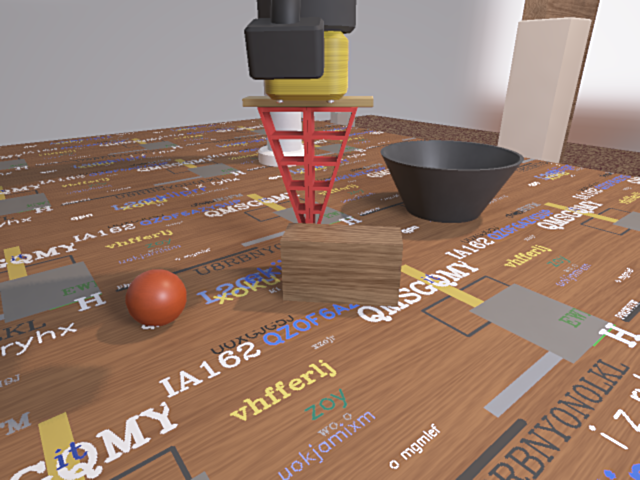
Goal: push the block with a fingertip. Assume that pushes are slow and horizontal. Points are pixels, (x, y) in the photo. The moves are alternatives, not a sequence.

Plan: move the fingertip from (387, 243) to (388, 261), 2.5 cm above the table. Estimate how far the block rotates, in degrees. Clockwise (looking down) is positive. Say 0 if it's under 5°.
22

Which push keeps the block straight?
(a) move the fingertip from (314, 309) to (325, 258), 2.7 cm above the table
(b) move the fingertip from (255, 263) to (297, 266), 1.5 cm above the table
(b)

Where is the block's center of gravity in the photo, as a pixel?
(341, 263)

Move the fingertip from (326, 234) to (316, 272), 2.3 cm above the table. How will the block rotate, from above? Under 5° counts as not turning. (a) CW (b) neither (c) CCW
c

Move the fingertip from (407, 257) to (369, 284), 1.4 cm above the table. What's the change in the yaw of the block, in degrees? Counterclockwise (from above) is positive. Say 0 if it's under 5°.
-41
